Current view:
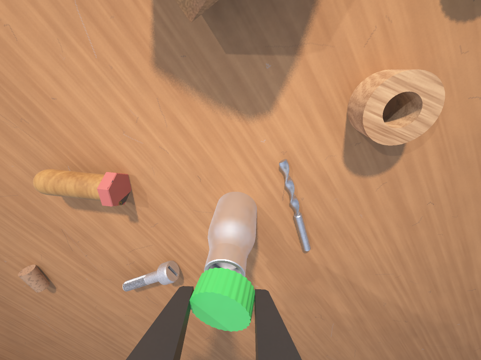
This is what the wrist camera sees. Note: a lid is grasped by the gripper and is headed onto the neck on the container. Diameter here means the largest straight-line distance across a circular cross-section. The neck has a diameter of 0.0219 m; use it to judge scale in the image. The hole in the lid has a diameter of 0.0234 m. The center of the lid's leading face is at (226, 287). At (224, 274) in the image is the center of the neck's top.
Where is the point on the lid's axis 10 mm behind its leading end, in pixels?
(220, 308)
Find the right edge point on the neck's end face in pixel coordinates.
(244, 278)
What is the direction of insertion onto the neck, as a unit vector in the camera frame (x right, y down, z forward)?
[0.10, -0.47, 0.88]
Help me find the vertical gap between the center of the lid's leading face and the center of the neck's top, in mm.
7 mm
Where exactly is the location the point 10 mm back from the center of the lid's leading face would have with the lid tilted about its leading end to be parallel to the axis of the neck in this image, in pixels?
(223, 308)
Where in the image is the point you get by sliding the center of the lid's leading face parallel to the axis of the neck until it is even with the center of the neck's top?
(228, 275)
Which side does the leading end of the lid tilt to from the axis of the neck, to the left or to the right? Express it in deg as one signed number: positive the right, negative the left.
7
